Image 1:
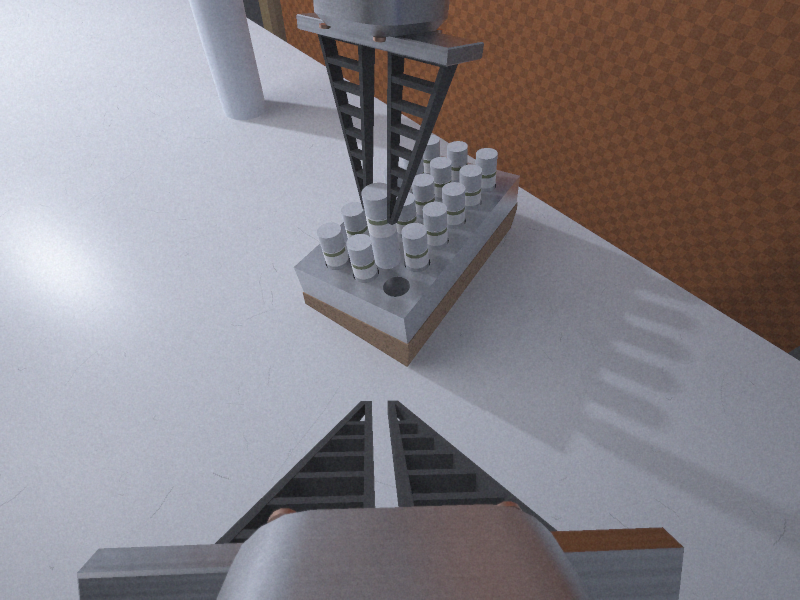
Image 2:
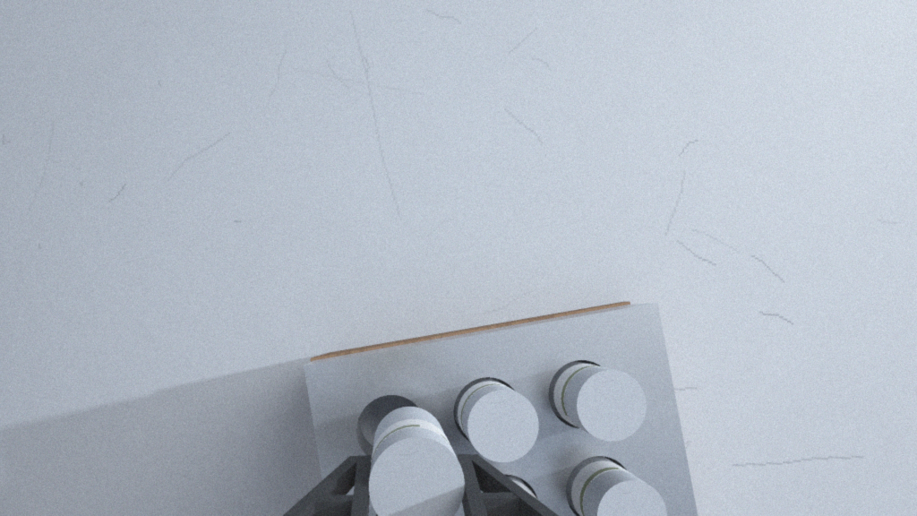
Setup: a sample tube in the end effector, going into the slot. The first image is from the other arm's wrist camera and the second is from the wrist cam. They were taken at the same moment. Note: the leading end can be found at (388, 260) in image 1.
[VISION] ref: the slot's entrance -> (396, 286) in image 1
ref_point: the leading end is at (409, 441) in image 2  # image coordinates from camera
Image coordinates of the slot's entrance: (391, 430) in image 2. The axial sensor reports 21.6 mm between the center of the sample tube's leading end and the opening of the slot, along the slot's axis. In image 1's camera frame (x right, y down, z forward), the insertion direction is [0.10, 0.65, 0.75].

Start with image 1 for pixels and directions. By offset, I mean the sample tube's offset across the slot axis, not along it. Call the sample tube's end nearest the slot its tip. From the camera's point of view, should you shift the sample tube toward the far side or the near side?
The near side
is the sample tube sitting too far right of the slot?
no
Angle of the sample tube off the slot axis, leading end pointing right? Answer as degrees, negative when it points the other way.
0
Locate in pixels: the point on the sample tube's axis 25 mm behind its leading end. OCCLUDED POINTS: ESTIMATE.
(382, 230)
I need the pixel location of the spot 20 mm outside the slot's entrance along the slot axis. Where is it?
(393, 265)
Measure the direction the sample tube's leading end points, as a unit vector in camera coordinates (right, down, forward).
[0.10, 0.65, 0.75]
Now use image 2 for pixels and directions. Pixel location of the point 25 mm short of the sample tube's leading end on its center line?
(412, 459)
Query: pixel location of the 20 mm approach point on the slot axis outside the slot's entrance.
(391, 441)
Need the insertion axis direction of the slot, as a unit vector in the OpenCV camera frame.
[-0.08, 0.07, 0.99]
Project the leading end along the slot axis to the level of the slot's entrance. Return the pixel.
(406, 429)
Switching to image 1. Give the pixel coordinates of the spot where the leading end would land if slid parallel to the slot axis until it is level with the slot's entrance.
(392, 283)
